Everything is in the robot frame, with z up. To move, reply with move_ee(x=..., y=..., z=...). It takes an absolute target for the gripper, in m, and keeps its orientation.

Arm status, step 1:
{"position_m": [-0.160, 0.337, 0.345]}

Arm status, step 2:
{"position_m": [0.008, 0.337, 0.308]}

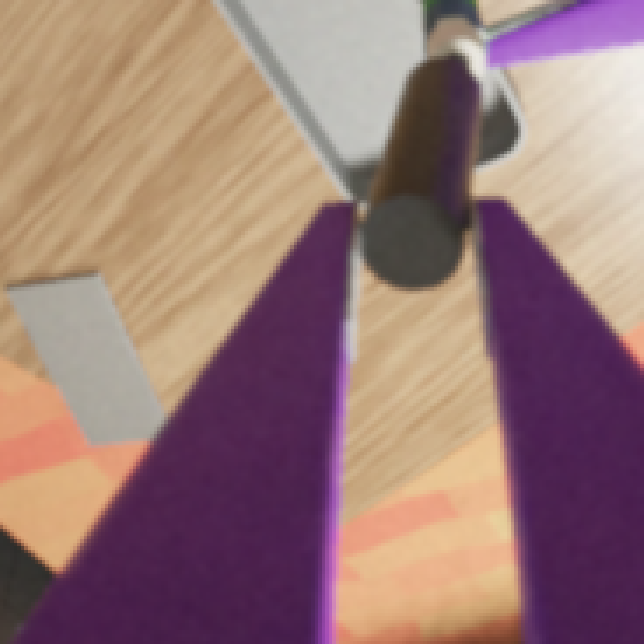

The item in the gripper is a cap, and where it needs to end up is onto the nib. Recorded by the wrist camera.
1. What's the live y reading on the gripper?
0.337
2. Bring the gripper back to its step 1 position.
move_ee(x=-0.160, y=0.337, z=0.345)
